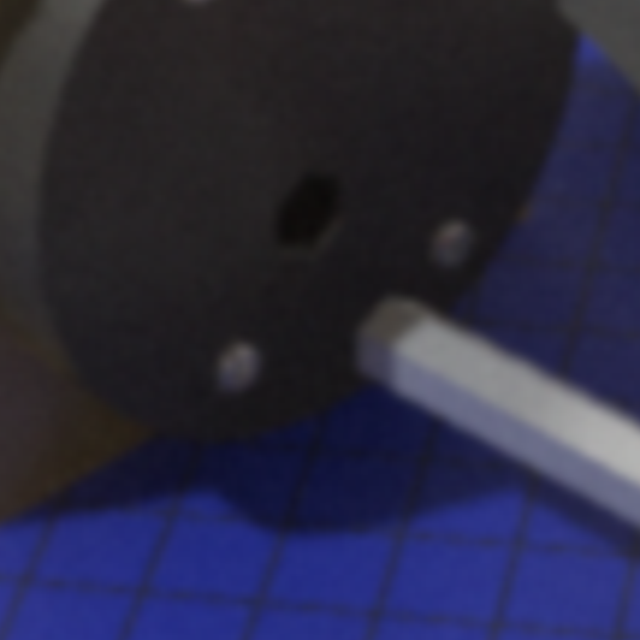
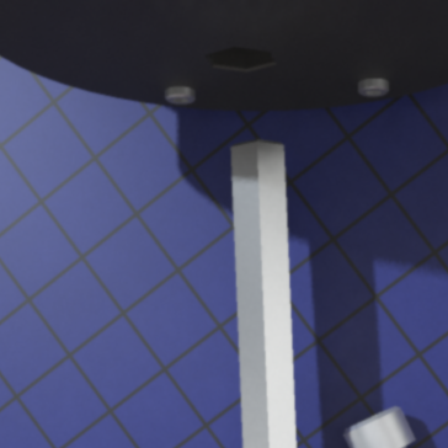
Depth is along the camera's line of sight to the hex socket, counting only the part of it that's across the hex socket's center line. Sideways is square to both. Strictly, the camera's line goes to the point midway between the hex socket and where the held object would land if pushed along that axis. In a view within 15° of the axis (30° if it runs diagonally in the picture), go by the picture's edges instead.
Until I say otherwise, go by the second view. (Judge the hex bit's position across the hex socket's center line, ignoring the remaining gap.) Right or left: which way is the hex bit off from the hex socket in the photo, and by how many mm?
Right, 2 mm
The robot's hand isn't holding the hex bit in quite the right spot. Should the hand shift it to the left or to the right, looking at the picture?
It should shift it to the left.
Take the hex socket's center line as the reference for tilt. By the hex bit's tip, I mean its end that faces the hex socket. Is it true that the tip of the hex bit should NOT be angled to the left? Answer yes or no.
yes
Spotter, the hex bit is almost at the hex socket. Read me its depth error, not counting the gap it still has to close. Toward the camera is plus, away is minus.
-10 mm
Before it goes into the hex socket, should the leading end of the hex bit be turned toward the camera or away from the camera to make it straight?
toward
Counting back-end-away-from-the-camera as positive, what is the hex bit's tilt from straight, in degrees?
-2.6 degrees
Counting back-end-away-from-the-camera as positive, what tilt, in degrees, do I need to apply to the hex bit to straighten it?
2.6 degrees
